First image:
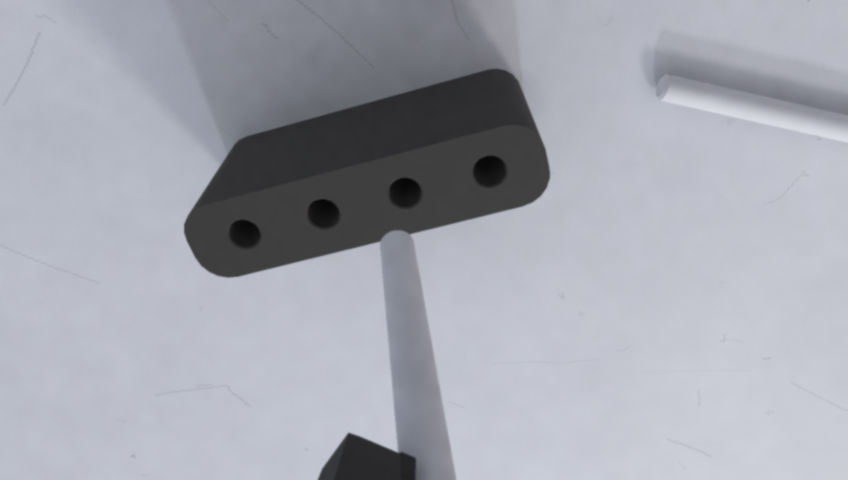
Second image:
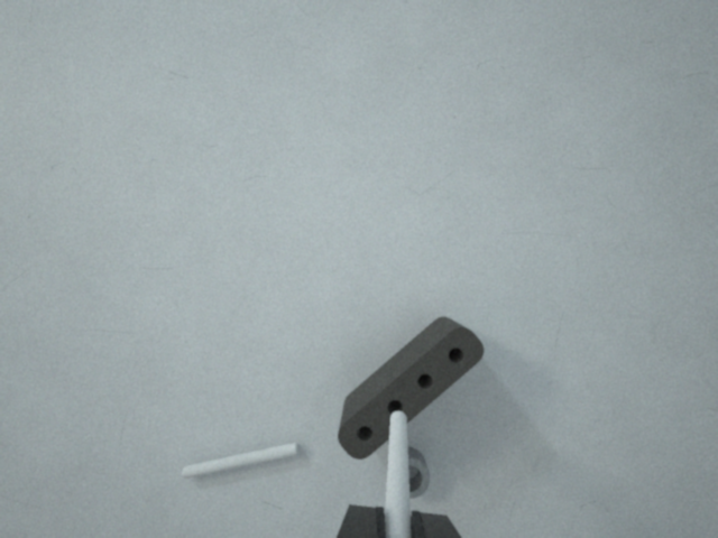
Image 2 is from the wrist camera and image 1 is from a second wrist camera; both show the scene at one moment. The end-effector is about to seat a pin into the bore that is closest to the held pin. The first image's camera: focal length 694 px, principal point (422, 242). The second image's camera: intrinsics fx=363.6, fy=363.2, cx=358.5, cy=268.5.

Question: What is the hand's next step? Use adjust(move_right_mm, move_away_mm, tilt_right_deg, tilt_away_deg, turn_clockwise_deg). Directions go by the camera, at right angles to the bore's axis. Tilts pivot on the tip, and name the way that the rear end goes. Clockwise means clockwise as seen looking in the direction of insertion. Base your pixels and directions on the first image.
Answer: adjust(1.1, -2.6, -6, 1, 0)
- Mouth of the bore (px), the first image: (405, 193)
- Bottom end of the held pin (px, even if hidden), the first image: (396, 243)
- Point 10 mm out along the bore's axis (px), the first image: (403, 211)
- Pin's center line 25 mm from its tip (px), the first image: (405, 307)
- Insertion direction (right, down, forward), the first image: [0.01, -0.49, 0.87]
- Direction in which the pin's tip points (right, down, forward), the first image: [-0.10, -0.48, 0.87]
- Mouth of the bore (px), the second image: (395, 407)
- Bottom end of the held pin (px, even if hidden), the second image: (398, 418)
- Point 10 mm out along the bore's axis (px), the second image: (396, 415)
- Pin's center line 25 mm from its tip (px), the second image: (398, 446)
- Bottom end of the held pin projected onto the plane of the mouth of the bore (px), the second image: (395, 402)
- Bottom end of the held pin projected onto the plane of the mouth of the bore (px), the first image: (400, 202)
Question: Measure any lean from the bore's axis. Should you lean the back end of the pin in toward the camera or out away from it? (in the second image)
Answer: toward
